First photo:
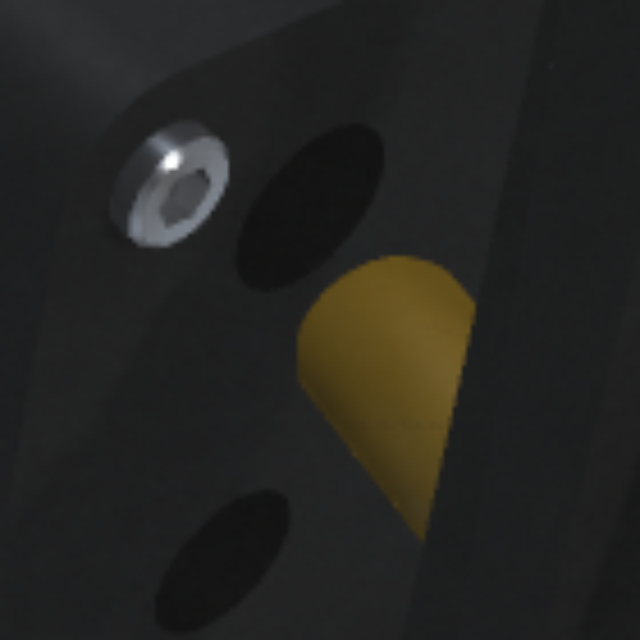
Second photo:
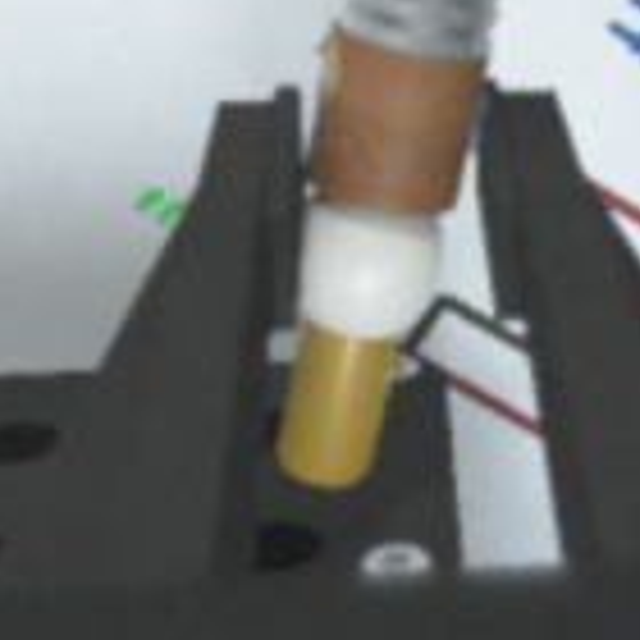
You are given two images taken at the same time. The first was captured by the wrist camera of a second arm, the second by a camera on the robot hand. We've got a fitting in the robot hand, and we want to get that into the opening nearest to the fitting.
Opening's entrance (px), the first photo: (310, 208)
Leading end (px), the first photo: (366, 319)
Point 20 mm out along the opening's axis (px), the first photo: (637, 469)
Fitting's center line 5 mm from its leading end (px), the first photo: (426, 393)
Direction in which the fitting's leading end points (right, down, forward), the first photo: [-0.37, -0.70, 0.62]
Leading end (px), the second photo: (321, 465)
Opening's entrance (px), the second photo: (271, 546)
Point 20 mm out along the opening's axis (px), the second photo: (256, 325)
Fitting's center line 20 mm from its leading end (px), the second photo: (369, 240)
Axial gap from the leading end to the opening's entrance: 0.80 cm
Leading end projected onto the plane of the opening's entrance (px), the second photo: (326, 552)
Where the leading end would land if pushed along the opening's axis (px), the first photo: (239, 216)
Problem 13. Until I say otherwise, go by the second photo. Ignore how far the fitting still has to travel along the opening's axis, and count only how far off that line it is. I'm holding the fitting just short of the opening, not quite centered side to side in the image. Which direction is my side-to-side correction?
Leftward.
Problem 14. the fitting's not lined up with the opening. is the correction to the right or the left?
to the left
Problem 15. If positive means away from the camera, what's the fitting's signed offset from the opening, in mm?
-1.8 mm
